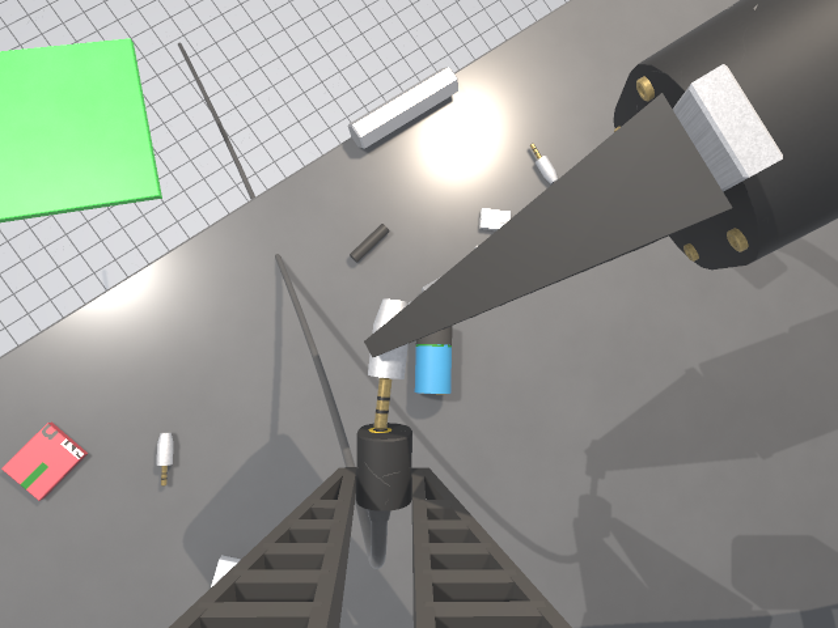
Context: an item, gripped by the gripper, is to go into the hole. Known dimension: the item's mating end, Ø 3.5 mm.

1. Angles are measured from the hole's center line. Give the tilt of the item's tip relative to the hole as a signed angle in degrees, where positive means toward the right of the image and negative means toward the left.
-6°
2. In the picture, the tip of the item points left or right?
left
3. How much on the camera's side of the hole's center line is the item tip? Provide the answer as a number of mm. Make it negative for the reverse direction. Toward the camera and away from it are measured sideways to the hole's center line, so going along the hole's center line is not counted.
0.0
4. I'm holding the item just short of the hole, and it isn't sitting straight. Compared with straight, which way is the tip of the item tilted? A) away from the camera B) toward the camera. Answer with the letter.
B
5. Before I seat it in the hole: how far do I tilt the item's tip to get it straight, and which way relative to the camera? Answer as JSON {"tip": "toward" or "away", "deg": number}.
{"tip": "away", "deg": 6}
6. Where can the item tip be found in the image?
(380, 428)
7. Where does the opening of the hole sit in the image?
(380, 430)
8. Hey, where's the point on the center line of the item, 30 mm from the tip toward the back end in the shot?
(392, 318)
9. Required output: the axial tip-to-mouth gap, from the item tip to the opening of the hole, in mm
0.3 mm
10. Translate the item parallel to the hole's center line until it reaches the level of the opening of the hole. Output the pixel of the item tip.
(380, 429)
